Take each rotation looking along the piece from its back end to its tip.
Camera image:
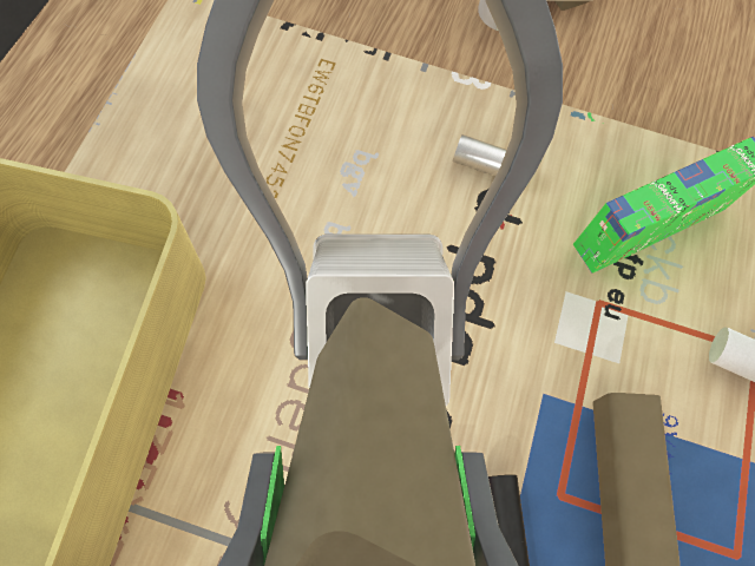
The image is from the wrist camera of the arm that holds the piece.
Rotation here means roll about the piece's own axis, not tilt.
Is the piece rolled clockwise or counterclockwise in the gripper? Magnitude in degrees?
Clockwise, 31 degrees
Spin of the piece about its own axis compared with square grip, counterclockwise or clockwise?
Clockwise
